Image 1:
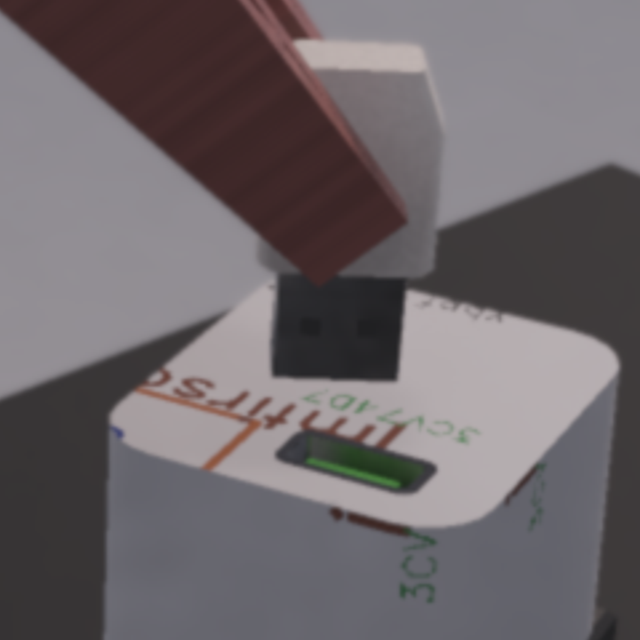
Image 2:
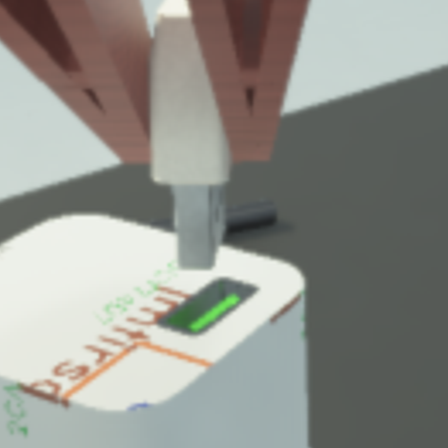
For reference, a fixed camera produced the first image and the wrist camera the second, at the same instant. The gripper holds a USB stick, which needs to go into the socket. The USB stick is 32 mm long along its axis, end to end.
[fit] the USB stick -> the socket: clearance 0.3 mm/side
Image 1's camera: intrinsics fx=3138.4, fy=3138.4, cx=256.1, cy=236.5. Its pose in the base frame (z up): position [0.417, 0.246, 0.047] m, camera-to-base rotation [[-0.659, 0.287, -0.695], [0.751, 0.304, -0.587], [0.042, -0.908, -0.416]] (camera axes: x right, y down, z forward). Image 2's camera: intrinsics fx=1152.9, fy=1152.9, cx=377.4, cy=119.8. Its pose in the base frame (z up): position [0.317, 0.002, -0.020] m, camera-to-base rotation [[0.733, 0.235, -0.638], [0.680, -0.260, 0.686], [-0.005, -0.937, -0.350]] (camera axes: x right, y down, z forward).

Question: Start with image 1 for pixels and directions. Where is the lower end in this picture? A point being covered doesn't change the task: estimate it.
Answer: (333, 370)
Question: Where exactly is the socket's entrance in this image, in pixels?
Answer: (355, 462)
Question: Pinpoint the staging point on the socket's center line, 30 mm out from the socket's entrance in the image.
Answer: (374, 172)
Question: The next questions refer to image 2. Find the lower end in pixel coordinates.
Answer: (202, 248)
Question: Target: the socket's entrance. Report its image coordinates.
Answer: (209, 305)
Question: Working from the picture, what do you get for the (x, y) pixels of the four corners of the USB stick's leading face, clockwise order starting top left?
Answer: (191, 228), (225, 228), (214, 270), (176, 270)
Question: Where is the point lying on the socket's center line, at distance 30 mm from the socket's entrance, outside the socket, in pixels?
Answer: (195, 89)
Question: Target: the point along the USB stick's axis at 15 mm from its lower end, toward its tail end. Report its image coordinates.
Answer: (197, 137)
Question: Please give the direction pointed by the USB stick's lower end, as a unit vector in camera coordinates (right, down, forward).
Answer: [-0.01, 0.94, 0.33]
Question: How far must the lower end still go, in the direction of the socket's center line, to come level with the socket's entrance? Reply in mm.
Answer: 10 mm
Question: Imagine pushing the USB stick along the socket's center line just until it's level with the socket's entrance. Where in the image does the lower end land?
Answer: (206, 315)
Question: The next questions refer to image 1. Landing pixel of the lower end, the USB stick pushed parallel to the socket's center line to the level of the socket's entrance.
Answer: (327, 461)
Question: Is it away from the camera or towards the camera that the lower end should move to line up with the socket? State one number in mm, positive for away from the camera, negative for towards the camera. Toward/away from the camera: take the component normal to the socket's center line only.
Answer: 0
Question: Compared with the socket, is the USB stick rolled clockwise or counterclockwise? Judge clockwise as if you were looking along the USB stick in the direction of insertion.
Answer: counterclockwise
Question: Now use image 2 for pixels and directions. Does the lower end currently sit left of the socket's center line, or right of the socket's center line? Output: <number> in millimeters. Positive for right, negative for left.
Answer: 0
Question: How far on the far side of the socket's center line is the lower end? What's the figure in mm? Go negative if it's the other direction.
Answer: -3
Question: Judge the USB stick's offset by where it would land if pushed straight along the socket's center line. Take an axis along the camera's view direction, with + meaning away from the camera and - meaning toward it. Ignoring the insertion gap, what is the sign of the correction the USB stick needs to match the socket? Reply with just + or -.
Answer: +
